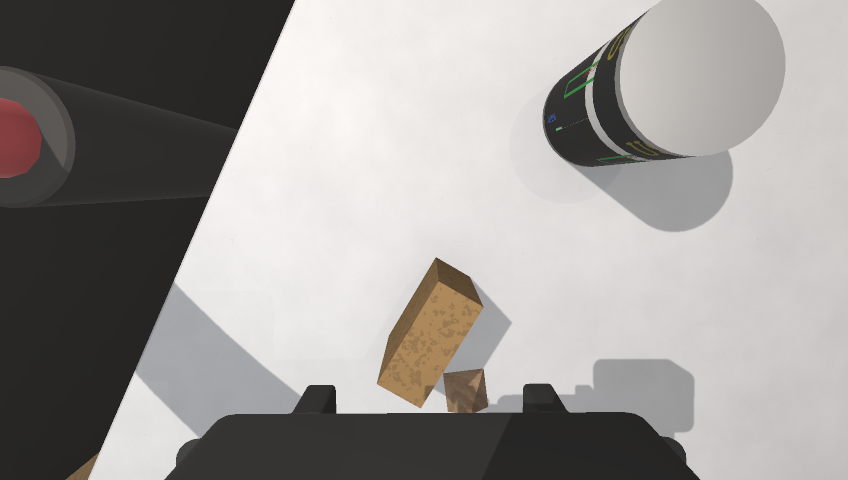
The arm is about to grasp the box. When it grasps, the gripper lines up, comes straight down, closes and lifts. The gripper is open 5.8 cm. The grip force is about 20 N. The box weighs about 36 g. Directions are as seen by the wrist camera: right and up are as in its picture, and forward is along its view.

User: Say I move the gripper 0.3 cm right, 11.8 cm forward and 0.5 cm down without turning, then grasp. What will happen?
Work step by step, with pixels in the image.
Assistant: Open fingertips: [382, 340] and [482, 339]
Their height above the table: 6.1 cm
Way in: clear.
The fingers overlap it by 1.7 cm from their tips.
Width at the pads: 4.0 cm
Once gripped, the pads press on it about 5° from head-on.
Weight: about 36 g
Center of mass: [429, 323], 0.3 cm horizontally from the middle of where it's gripped
The pads can hold that.
Answer: It's held firmly, and lifts cleanly.

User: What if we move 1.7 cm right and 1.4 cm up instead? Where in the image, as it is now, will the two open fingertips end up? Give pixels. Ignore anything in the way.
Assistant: [391, 364] and [577, 363]

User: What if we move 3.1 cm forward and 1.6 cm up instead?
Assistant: [352, 336] and [504, 335]

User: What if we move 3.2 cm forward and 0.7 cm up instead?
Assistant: [352, 359] and [504, 358]

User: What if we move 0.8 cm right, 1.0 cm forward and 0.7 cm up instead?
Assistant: [365, 376] and [538, 375]

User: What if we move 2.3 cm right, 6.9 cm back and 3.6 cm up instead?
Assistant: [397, 344] and [766, 341]

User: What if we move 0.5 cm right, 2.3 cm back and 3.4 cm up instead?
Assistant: [339, 311] and [562, 310]

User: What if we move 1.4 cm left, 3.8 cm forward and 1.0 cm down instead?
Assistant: [320, 399] and [466, 398]

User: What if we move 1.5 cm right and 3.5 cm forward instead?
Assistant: [392, 375] and [541, 374]
